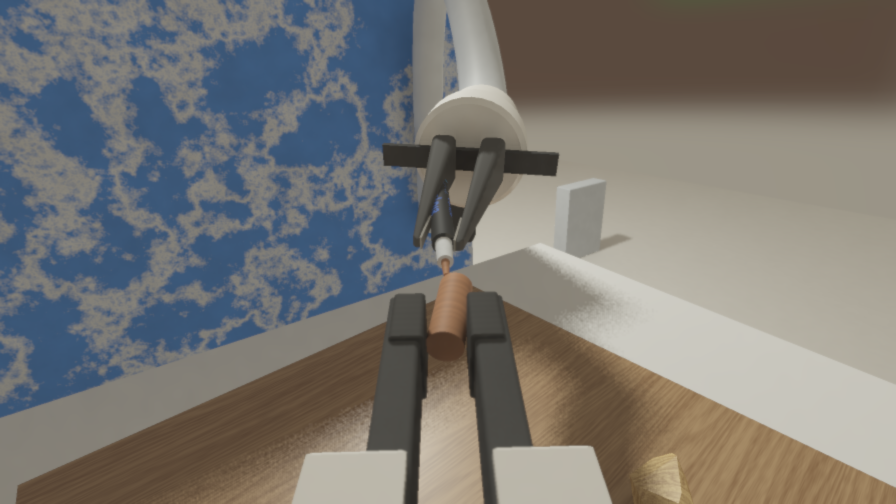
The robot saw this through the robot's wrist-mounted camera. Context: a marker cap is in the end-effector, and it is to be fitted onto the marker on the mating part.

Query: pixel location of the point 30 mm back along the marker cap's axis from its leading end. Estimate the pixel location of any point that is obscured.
(446, 339)
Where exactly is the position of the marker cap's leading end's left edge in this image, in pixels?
(440, 286)
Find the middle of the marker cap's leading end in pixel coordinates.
(456, 286)
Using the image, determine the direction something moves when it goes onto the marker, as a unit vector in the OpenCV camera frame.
[-0.05, -0.51, 0.86]
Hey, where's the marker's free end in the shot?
(446, 275)
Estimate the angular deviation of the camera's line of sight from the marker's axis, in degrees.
34°
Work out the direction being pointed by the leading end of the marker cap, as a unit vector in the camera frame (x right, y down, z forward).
[0.12, -0.50, 0.85]
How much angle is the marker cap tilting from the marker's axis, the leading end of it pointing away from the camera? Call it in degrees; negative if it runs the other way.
1
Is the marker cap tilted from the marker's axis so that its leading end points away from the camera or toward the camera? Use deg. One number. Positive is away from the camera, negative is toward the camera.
1
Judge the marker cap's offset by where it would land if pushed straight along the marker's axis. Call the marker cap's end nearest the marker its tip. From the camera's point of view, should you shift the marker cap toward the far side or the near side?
The far side
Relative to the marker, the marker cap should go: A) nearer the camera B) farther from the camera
B
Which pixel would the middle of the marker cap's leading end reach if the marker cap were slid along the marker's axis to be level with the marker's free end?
(454, 270)
